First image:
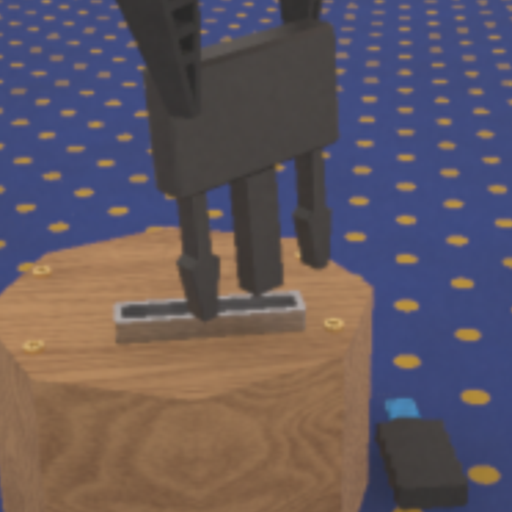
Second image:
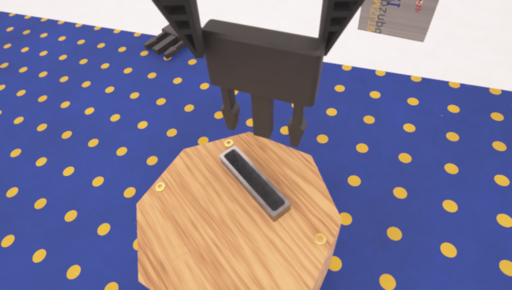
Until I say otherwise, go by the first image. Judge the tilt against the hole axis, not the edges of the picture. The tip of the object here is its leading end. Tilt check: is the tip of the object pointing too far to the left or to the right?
right
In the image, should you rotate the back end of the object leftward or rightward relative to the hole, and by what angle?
Rightward, 3°
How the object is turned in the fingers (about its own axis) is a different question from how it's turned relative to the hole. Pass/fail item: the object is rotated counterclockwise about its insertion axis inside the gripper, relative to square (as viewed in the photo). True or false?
False
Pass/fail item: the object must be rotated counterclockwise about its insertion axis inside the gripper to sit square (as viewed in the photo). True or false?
True
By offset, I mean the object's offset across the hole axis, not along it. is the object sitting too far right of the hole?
yes
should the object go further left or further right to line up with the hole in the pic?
further left
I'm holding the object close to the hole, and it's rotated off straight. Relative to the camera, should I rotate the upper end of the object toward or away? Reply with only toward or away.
away
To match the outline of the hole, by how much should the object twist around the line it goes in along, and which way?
Clockwise, 33°.
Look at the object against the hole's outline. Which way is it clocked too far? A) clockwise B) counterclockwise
B
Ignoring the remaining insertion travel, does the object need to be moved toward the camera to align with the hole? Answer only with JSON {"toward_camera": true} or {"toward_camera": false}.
{"toward_camera": false}
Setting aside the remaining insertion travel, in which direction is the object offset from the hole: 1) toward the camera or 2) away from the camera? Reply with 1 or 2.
1
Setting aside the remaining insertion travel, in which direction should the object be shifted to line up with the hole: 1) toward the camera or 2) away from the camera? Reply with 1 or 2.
2
